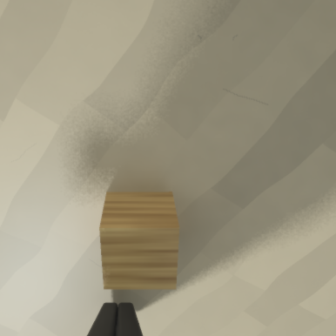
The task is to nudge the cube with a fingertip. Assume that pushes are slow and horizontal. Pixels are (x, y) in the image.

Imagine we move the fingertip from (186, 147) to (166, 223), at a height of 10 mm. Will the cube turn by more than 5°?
Yes.
